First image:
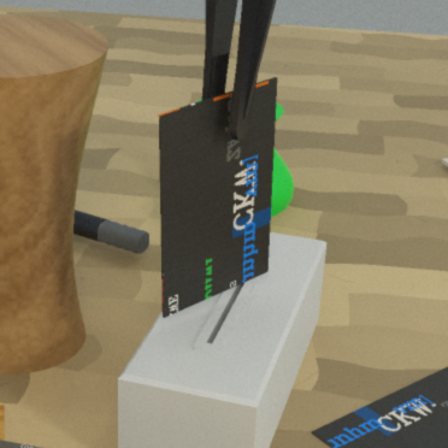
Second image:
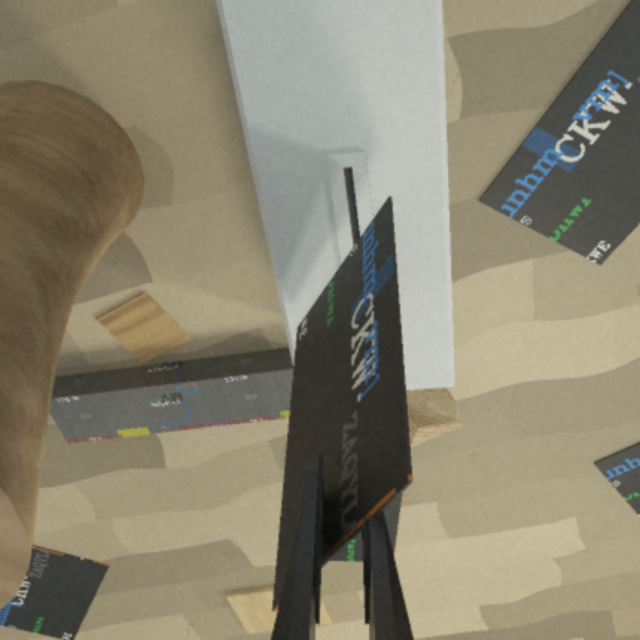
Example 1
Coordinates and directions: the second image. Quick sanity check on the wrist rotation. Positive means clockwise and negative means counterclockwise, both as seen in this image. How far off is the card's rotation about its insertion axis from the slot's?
35°
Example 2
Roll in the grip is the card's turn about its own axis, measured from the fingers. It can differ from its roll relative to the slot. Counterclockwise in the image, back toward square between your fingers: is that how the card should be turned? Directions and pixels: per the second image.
Yes
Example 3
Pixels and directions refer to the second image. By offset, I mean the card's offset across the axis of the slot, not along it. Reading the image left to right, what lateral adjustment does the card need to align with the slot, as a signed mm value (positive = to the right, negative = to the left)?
+4.9 mm
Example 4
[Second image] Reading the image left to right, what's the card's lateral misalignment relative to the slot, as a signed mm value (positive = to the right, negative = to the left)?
-4.9 mm
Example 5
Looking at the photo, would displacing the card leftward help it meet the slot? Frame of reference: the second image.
No
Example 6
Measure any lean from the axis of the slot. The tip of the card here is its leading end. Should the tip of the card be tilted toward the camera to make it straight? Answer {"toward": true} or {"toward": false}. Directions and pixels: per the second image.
{"toward": false}
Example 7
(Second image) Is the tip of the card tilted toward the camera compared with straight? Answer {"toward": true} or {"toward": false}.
{"toward": true}
